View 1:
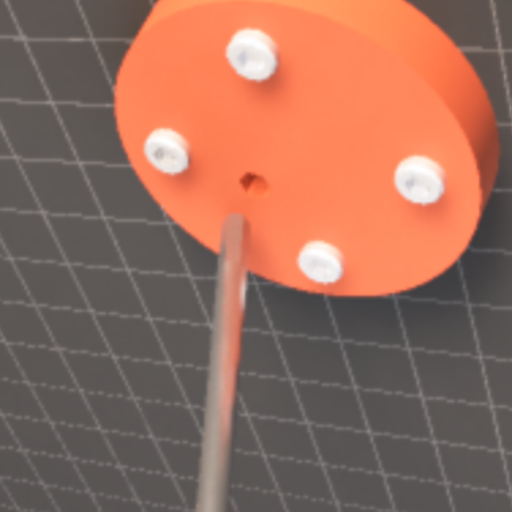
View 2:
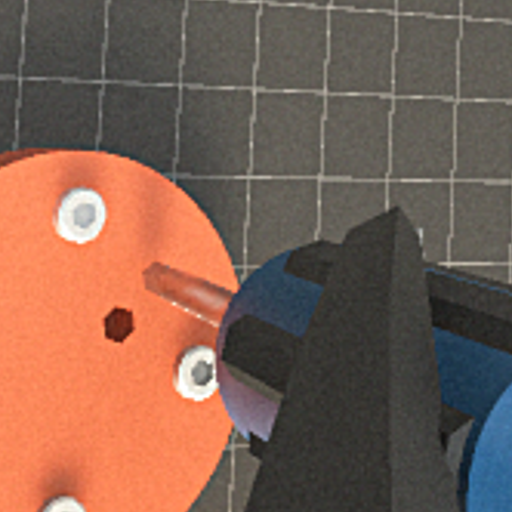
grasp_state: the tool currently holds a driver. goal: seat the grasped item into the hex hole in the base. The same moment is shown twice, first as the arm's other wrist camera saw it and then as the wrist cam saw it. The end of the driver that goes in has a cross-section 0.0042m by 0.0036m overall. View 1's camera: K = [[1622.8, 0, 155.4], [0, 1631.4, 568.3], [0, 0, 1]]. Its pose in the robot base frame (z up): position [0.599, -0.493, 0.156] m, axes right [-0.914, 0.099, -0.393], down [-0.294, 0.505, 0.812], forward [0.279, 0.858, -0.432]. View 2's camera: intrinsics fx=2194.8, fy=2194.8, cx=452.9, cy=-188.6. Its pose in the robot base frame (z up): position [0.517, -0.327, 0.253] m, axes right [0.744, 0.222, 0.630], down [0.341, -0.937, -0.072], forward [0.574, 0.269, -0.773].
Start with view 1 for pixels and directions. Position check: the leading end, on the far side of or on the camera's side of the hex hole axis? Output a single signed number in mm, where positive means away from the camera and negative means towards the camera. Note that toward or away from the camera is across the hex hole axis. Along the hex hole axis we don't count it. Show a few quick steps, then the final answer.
View 1: leading end at (236, 222), hex hole at (255, 185)
View 2: leading end at (157, 277), hex hole at (119, 324)
Let g be the gap along the axis, d the offset away from view 1's camera, and s the offset to the right in view 1
s ≈ 0.0 mm
In view 1 it looks 5.8 mm out along the axis: 0.78 g + 0.63 d = 5.8
In view 2 it looks -6.6 mm across the axis (down is positive): -0.92 d - 0.39 s = -6.6
Solving: g = 1.6 mm, d = 7.2 mm
Answer: 7.2
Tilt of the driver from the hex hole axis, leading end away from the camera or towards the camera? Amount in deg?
12 deg away
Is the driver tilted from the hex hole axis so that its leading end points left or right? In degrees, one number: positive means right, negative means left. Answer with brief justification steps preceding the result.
Leading end at (236, 222)
30 mm back along its center line: (223, 379)
If it were straight, that would be at (154, 381)
The difference has a component of 60.0 px right
At about 7.42 px/mm, that's 60.0 / 7.42 = 8.1 mm
Its tail end leans asin(8.1 / 30) = 16° that way, so its leading end points left
Answer: -16
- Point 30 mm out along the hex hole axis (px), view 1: (172, 346)
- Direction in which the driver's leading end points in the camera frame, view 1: [0.08, -0.82, 0.57]
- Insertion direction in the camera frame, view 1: [0.39, -0.81, 0.43]
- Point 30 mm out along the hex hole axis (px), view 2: (252, 352)
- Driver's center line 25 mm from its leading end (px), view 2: (202, 298)
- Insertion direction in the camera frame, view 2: [-0.63, 0.07, 0.77]
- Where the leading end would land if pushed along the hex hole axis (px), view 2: (150, 275)
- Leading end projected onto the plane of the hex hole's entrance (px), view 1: (240, 213)
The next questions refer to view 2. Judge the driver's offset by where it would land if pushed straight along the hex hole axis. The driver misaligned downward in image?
No
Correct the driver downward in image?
Yes
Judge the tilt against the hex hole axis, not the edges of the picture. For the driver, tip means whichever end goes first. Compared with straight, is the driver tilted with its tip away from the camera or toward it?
It's tilted with its tip away from the camera.
